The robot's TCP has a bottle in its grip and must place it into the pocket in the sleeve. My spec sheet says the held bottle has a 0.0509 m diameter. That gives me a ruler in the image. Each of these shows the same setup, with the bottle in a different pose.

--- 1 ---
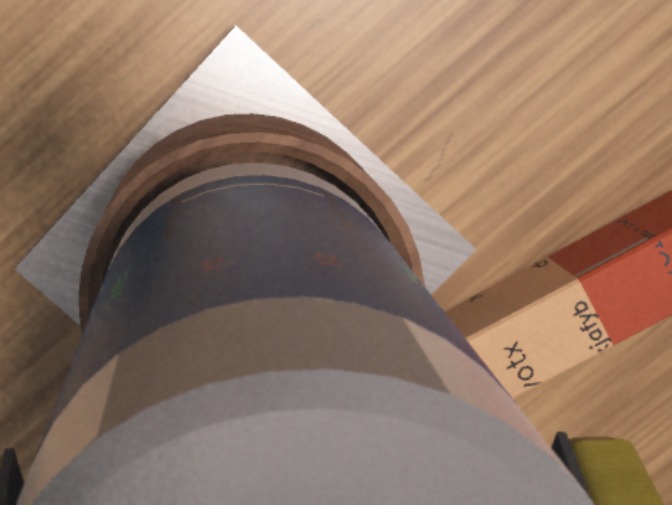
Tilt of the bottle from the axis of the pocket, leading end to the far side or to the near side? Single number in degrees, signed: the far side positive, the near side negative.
0

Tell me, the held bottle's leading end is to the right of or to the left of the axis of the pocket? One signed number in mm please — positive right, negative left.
0.0
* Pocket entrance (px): [251, 304]
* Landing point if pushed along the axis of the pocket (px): [251, 304]

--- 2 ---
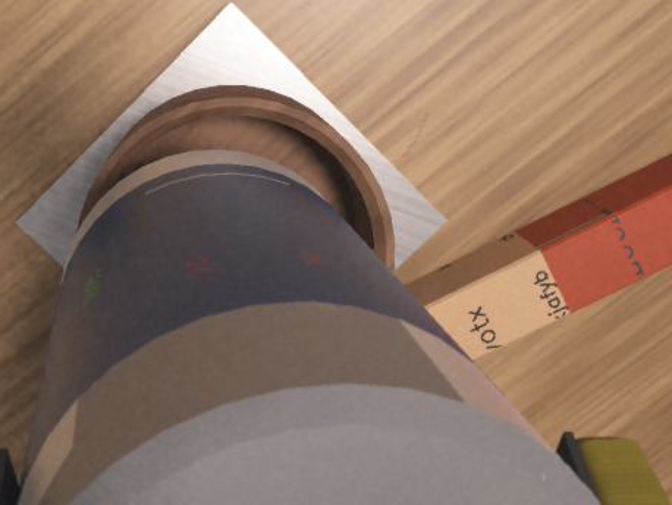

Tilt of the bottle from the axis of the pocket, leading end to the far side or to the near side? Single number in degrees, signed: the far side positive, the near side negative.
-3

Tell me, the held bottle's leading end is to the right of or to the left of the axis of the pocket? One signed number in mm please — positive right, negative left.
-4.8
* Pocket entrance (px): [235, 256]
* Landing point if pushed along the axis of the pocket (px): [210, 267]

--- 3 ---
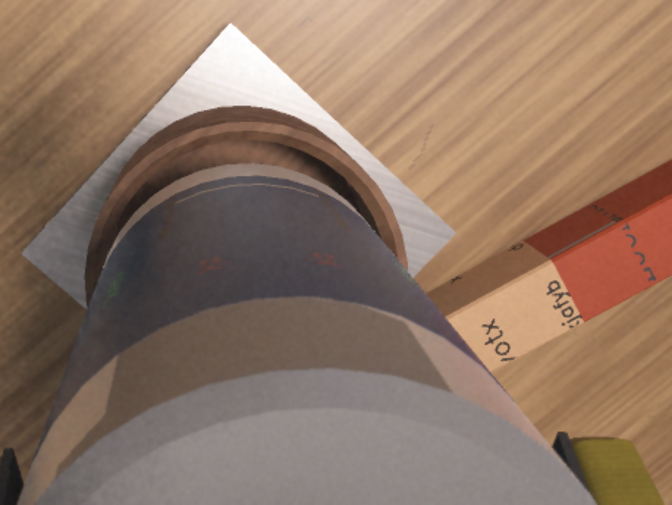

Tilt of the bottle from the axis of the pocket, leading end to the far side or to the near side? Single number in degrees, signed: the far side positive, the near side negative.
0

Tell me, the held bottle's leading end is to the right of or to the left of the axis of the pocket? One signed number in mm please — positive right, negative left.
-1.0
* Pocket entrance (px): [246, 282]
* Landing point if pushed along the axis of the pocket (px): [241, 285]

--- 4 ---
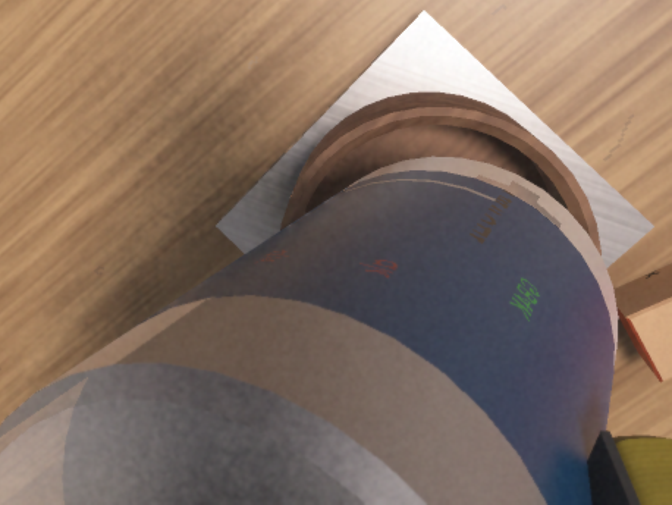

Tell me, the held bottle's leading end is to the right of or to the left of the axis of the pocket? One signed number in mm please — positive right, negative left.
0.7
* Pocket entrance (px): [434, 263]
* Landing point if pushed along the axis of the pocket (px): [438, 262]
